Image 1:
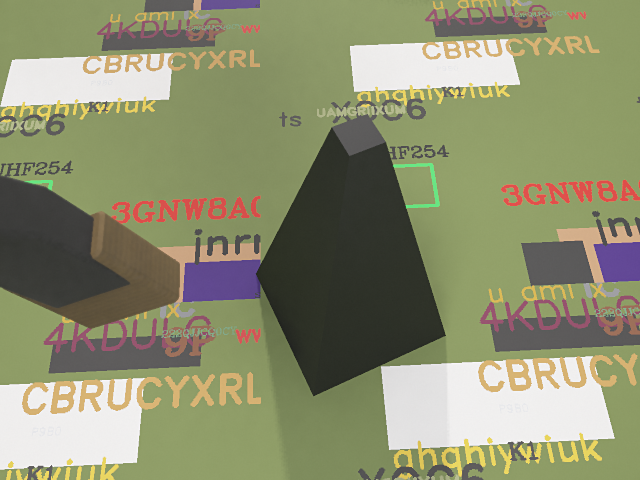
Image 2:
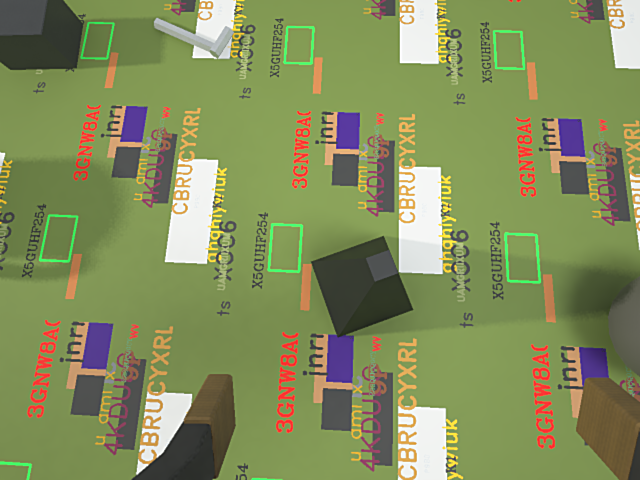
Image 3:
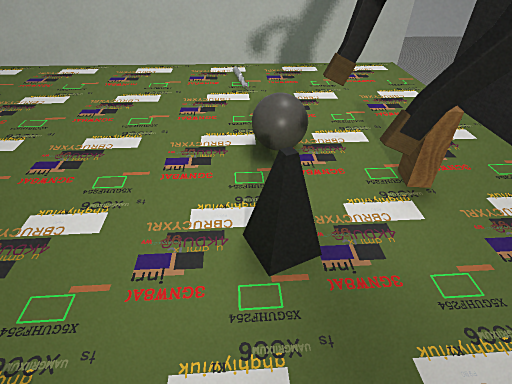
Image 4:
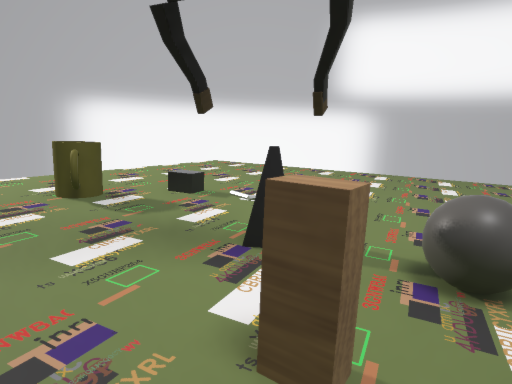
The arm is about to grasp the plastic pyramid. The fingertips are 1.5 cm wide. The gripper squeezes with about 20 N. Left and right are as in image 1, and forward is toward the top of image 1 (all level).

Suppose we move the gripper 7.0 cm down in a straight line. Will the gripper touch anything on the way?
No
